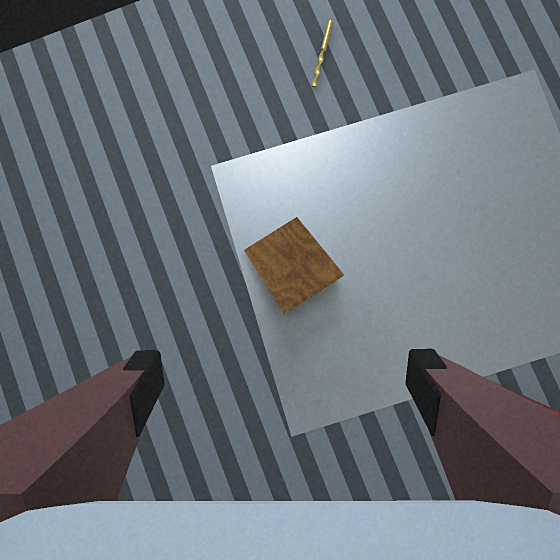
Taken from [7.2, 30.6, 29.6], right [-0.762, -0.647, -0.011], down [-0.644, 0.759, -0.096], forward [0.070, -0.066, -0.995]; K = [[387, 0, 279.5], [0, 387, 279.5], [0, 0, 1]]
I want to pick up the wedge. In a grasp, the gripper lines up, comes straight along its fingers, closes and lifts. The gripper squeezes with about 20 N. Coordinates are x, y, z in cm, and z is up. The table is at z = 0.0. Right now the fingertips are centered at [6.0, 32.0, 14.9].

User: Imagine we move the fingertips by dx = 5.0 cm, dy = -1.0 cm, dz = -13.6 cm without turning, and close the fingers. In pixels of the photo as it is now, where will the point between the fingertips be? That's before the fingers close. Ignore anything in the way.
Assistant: [240, 287]

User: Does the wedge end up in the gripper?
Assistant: No.

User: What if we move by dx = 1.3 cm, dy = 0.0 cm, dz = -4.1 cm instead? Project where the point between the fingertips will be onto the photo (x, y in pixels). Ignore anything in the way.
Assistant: [264, 340]

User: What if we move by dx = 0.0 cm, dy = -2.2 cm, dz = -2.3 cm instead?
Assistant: [317, 321]
